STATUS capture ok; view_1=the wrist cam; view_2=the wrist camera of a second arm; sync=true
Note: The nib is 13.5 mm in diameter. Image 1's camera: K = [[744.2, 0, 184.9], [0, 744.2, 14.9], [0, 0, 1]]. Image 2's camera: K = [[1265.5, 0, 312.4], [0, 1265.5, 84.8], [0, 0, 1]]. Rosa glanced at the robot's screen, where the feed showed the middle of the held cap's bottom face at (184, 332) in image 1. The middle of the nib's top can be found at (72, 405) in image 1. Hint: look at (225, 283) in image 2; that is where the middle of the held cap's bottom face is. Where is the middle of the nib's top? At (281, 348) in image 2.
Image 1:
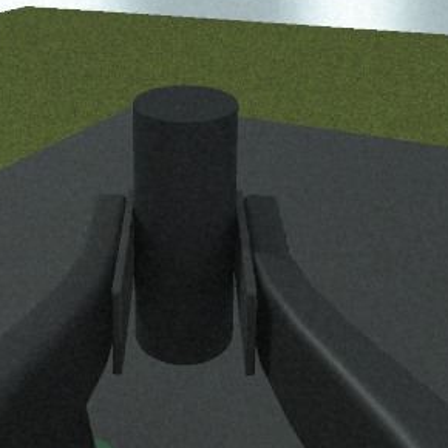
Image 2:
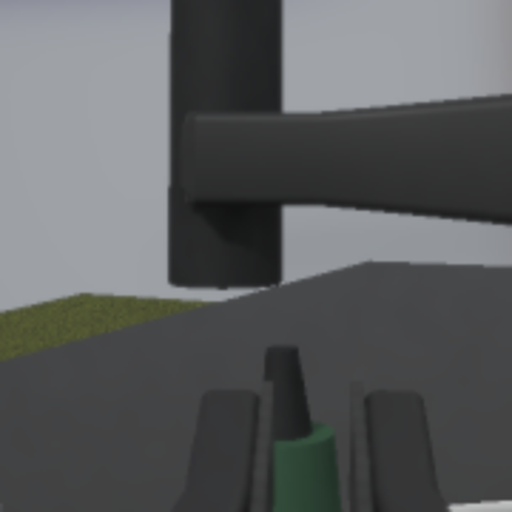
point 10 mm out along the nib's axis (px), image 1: (67, 347)
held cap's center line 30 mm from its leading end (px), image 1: (185, 163)
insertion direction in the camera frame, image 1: [0.05, 0.98, 0.18]
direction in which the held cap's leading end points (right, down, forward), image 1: [-0.01, 0.97, 0.24]
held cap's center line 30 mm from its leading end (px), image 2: (226, 69)
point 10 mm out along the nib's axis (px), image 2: (277, 268)
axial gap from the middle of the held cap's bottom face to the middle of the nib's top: 5.8 mm
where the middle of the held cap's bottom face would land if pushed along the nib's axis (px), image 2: (227, 325)
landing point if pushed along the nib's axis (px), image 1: (185, 364)
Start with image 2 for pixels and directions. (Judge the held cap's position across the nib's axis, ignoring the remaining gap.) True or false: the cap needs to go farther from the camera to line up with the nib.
False
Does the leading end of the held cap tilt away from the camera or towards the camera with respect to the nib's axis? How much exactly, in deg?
towards, 3 degrees
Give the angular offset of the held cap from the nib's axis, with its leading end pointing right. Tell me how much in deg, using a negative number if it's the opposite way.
-3
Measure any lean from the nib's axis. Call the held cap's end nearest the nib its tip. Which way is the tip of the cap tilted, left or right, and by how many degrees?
Left, 3 degrees
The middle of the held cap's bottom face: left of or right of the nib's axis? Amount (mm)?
left, 7.0 mm
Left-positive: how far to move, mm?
-7.0 mm
